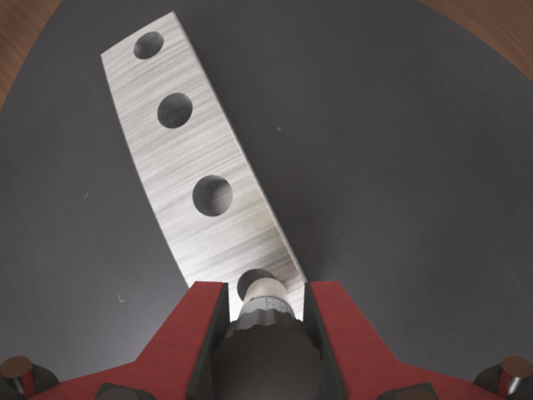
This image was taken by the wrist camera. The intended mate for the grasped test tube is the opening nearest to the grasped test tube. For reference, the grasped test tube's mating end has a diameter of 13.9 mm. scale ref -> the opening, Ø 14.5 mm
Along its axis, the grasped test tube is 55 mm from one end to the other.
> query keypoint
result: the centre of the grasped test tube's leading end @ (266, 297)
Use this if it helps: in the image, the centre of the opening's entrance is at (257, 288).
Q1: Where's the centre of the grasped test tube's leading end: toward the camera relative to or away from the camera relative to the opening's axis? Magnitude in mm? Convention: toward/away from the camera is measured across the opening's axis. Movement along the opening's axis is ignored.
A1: 1.4 mm away
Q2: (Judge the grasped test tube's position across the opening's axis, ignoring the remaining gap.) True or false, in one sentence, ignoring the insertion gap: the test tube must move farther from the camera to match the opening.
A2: False, it must not move farther from the camera.
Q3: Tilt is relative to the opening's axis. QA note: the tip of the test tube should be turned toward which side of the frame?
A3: Right
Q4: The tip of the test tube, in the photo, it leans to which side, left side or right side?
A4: left
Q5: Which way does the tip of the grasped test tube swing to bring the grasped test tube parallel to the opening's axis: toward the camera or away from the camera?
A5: Toward
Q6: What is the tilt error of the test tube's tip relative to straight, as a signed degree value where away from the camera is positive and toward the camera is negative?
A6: +5°
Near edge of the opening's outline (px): (262, 268)
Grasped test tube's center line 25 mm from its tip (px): (266, 319)
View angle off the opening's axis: 16°
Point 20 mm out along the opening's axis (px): (251, 307)
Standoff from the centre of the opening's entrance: 2.9 mm
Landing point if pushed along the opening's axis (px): (267, 294)
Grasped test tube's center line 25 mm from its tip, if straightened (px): (261, 326)
